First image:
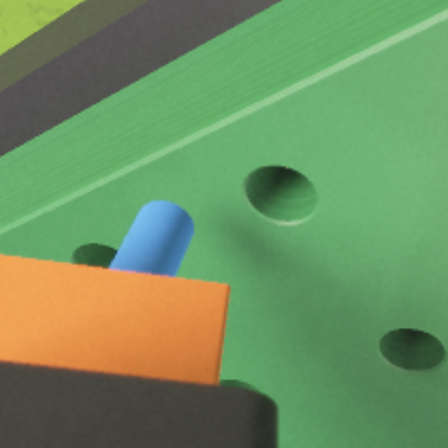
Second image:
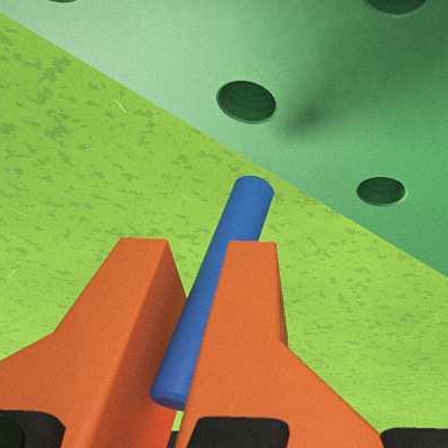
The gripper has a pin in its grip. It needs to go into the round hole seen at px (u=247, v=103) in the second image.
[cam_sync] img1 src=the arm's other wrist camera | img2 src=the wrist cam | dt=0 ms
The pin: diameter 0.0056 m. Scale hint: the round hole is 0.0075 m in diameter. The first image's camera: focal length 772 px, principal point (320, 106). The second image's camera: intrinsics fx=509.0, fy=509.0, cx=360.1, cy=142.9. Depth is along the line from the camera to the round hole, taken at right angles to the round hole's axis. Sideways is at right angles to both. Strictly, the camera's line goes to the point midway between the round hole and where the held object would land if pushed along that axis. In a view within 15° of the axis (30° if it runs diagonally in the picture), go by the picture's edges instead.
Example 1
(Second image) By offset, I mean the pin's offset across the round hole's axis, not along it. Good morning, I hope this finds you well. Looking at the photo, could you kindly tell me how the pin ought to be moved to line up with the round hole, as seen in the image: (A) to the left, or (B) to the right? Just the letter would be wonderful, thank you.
A
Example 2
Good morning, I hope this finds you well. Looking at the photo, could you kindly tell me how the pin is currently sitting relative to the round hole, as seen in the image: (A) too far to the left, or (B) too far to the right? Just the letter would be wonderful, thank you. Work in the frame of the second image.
B
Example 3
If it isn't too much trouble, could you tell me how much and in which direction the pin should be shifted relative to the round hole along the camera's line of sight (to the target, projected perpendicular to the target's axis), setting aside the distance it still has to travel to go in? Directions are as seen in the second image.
8.9 mm toward the camera
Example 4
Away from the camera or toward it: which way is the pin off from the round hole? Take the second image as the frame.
away
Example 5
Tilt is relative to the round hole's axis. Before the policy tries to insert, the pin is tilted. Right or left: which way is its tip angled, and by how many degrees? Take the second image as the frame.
Right, 6 degrees
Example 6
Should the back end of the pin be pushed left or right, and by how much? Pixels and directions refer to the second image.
Right, 6°
